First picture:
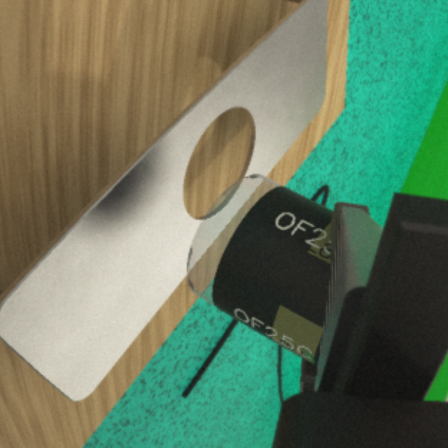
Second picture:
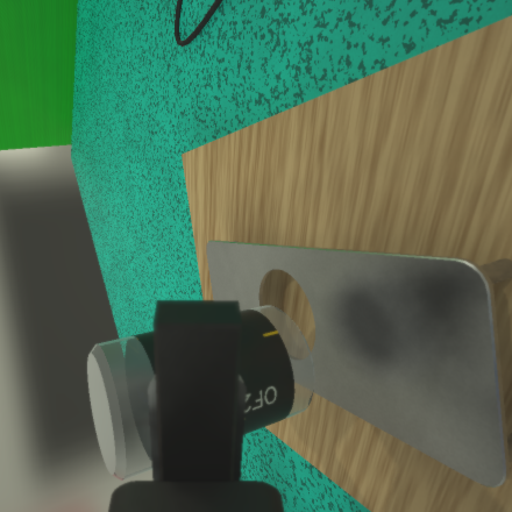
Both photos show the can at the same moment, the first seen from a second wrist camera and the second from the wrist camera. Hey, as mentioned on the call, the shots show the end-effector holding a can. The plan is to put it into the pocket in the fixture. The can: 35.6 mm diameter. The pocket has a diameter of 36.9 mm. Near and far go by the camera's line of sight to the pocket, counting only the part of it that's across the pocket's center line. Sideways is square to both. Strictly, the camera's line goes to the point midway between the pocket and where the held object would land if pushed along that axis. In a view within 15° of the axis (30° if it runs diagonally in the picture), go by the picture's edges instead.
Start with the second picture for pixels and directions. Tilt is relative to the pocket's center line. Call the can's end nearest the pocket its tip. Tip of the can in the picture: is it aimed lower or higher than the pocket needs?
lower
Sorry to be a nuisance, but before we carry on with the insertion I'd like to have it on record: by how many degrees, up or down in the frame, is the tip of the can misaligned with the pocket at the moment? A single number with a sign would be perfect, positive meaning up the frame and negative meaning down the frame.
-2°
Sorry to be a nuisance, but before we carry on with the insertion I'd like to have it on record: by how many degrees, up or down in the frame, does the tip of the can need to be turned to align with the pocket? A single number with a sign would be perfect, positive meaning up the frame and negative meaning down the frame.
+2°
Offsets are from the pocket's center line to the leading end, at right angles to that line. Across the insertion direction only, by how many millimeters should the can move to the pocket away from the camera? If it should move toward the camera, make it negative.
+19 mm
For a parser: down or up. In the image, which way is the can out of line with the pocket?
down
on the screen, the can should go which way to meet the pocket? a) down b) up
b
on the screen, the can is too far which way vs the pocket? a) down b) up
a
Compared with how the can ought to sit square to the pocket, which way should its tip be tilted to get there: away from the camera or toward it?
Toward it
